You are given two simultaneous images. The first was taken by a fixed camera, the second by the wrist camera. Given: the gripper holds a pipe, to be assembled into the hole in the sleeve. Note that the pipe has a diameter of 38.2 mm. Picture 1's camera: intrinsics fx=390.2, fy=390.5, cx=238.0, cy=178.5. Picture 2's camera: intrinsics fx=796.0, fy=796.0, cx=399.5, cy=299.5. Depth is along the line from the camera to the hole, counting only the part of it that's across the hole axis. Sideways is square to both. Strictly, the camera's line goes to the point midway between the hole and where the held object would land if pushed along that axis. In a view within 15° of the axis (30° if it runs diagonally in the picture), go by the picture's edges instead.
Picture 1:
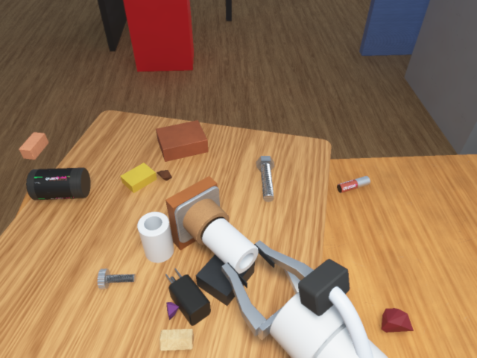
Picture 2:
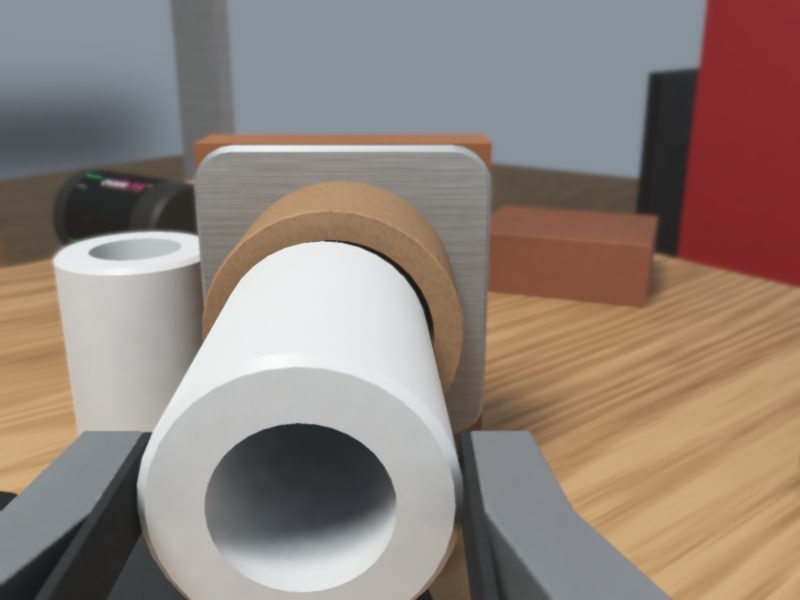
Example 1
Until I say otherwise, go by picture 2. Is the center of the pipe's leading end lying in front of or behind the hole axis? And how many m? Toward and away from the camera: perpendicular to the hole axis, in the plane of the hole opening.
In front, 0.0005 m
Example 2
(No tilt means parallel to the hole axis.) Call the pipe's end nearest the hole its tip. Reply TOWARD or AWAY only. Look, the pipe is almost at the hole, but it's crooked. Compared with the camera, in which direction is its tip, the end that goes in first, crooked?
AWAY
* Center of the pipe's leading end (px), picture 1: (214, 231)
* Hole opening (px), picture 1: (213, 229)
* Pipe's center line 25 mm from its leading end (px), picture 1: (228, 244)
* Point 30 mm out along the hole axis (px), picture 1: (228, 245)
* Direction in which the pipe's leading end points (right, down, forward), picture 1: [-0.67, -0.51, 0.55]
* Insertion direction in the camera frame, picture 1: [-0.63, -0.54, 0.55]
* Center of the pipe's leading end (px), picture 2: (324, 343)
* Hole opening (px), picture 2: (333, 338)
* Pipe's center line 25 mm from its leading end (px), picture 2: (317, 398)
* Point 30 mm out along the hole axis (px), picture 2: (317, 408)
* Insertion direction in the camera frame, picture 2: [0.00, -0.31, 0.95]
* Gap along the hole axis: 0.0044 m
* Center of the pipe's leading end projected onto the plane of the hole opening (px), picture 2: (326, 334)
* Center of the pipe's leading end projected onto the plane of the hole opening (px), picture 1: (212, 229)
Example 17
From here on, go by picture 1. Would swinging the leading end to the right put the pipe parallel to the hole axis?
Yes
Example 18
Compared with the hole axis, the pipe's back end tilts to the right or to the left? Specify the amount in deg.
Right, 3°
